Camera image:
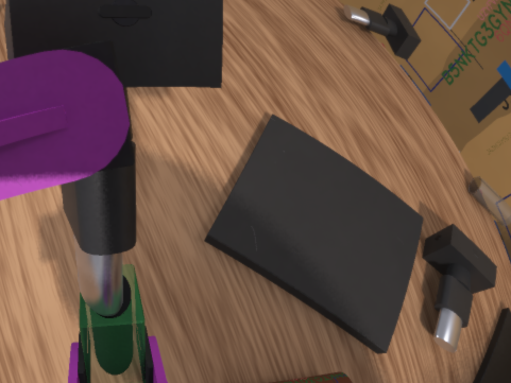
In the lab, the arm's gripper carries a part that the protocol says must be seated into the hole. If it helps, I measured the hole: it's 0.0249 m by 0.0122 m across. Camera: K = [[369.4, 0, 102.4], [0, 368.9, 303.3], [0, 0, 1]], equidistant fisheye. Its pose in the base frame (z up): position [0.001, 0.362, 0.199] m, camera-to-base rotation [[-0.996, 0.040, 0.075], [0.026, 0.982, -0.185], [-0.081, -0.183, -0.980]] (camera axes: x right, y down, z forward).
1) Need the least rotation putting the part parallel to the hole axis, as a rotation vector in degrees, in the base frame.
[2, 1, 1]
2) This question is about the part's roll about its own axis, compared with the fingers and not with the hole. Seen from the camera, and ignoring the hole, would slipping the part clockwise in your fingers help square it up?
Yes
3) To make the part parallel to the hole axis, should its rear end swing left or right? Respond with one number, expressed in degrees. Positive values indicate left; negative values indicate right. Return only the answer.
+1.8
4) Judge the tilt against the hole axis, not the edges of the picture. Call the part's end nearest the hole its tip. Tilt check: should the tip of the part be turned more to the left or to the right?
right
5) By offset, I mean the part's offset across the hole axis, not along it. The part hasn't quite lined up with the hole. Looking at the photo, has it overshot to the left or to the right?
It has overshot to the left.
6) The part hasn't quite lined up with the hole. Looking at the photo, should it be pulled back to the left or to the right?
It should be pulled back to the right.
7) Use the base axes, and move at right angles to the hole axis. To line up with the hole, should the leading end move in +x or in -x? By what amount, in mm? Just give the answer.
2.5 mm -x
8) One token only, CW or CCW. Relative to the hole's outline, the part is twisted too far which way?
CCW
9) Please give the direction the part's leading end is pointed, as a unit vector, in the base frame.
[0.03, 0.66, -0.75]
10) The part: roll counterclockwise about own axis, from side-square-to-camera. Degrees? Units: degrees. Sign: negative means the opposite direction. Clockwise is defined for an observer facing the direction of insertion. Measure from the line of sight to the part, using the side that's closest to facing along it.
+12.2
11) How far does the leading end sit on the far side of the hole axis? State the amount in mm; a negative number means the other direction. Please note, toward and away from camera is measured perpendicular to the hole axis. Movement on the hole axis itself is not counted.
-0.5
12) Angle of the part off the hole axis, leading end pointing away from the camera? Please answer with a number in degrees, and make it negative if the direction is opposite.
+2.3
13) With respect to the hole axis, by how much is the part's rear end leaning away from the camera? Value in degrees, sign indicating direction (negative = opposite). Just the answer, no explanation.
-2.3
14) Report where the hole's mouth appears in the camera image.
[109, 291]
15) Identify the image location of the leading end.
[100, 291]
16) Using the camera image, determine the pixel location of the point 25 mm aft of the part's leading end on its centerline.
[95, 208]
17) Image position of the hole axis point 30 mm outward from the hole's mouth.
[100, 189]
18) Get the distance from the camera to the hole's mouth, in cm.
10.4 cm
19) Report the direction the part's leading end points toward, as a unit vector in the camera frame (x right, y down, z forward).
[0.04, 0.79, 0.62]
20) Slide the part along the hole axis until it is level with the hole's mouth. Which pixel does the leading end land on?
[100, 293]
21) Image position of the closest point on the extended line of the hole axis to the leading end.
[109, 289]
